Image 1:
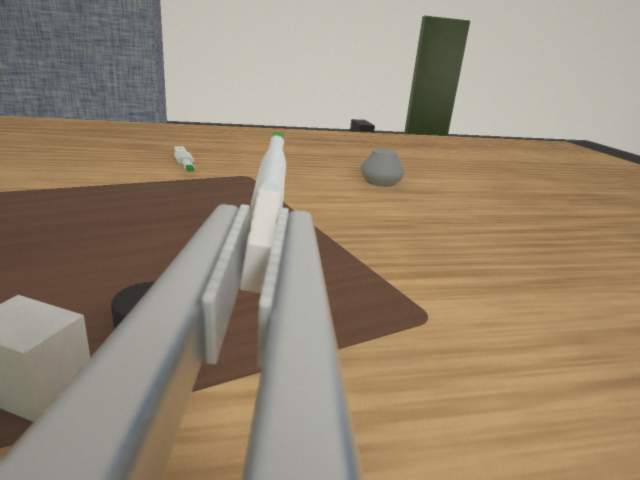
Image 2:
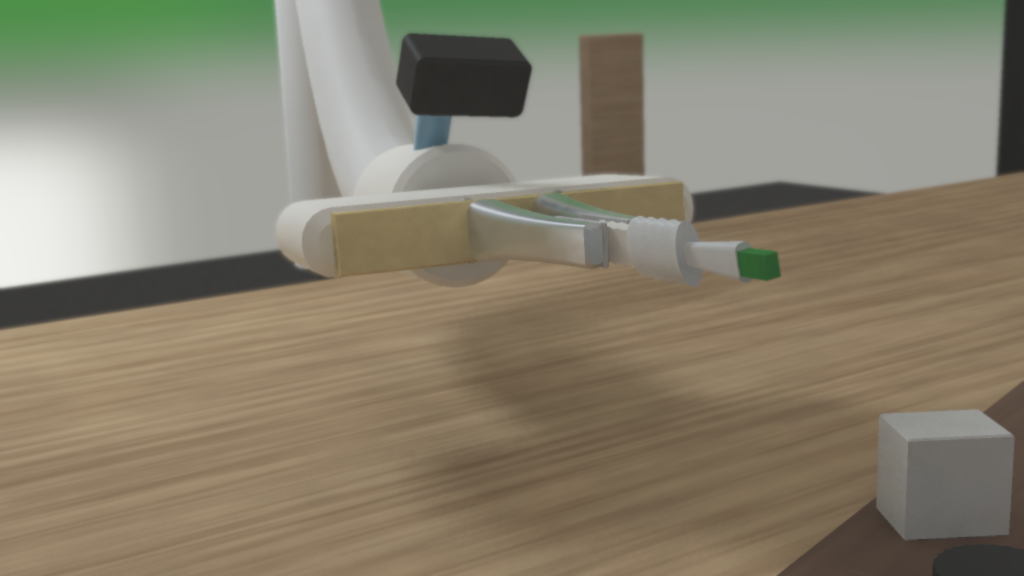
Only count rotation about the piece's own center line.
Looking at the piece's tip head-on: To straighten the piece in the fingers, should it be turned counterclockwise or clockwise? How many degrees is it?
Clockwise, 8°
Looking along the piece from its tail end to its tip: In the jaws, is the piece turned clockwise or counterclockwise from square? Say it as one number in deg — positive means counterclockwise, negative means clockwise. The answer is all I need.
-8
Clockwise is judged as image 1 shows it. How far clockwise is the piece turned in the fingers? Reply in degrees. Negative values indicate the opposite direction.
8
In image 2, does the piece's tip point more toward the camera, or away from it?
Toward
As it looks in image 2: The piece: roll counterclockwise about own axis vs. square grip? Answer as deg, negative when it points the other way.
8
